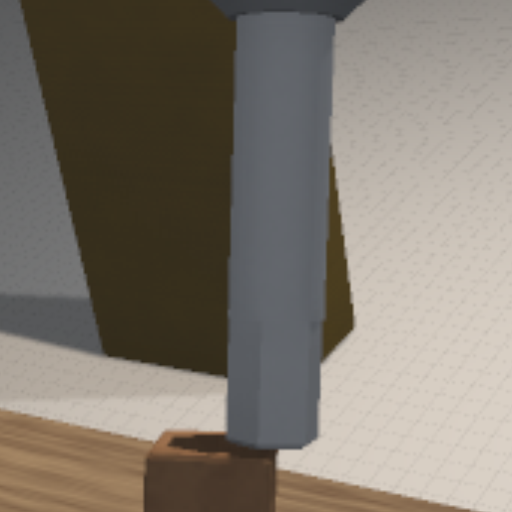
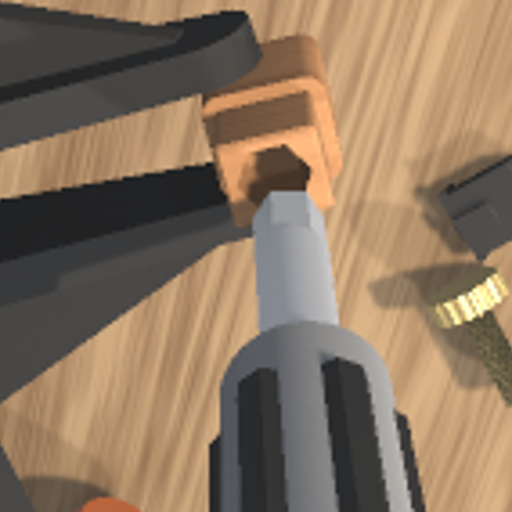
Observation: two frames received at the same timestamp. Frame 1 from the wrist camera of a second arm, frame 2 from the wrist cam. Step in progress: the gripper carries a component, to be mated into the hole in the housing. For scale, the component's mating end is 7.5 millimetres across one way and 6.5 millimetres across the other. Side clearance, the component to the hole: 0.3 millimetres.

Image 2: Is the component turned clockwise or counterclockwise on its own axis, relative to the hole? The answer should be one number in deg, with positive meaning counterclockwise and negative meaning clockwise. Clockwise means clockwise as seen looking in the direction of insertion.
-14
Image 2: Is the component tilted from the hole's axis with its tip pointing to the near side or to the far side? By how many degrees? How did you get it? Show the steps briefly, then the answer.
If it were straight, the component would be seen about 26° from end-on
It's seen about 26° from end-on
Its back end leans 26 - 26 = 0°
Final answer: 0°
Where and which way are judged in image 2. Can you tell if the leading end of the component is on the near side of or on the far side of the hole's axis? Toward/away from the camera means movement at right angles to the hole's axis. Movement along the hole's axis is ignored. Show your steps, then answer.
Image 2: tip at (288, 216), hole at (274, 178)
Image 1: tip at (271, 443), hole at (214, 443)
Let g be the gap along the axis, d the offset away from image 2's camera, and s the offset to the right in image 2
s ≈ 1.2 mm
In image 2 it looks 4.1 mm out along the axis: 0.42 g + 0.91 d - 0.01 s = 4.1
In image 1 it looks 0.2 mm out along the axis: 0.98 g - 0.05 d + 0.19 s = 0.2
Solving: g = 0.2 mm, d = 4.4 mm
Final answer: Far side
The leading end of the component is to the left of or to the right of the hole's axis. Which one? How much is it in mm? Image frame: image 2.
1.2 mm right
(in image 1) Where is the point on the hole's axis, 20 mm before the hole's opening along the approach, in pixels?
(222, 191)
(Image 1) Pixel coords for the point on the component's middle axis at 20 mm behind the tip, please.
(280, 190)
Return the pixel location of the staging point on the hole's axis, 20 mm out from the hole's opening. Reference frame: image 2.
(279, 267)
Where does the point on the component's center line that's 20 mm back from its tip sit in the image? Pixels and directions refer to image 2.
(297, 307)
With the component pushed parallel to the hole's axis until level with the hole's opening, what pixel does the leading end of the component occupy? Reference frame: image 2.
(288, 215)
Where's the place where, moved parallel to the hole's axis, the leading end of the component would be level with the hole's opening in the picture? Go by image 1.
(271, 445)
